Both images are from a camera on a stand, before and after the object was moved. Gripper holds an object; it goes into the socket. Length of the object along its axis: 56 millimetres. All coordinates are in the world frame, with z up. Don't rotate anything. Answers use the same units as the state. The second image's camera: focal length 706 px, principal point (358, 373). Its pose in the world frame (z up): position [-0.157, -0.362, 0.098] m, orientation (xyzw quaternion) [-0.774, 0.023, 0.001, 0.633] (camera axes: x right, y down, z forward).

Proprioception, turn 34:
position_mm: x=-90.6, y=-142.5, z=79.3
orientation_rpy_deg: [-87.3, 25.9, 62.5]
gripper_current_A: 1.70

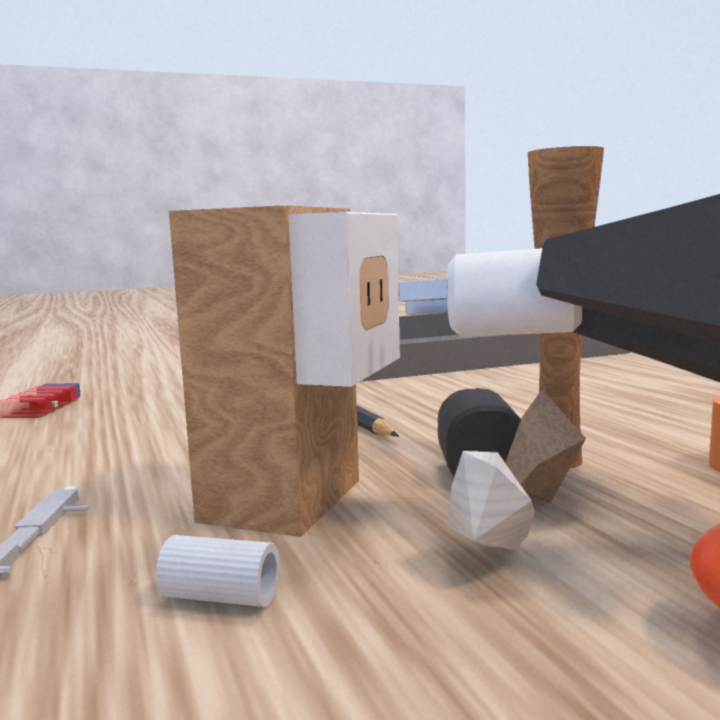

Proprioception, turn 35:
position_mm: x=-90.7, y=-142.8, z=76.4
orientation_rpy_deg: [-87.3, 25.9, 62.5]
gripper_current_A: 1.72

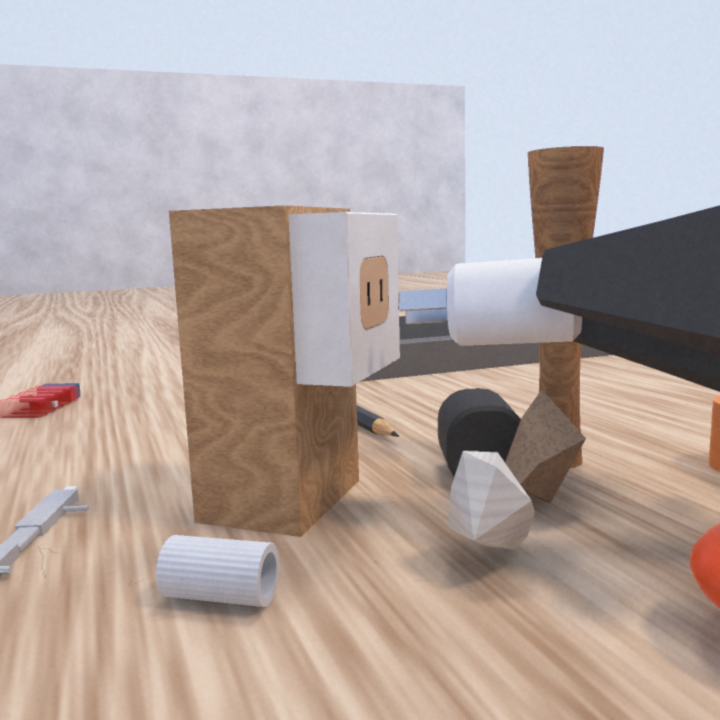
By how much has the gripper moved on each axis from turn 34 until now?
x=-0.1, y=-0.3, z=-2.9

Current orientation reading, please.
[-87.3, 25.9, 62.5]

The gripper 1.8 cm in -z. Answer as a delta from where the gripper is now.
x=0.0, y=0.0, z=-18.0
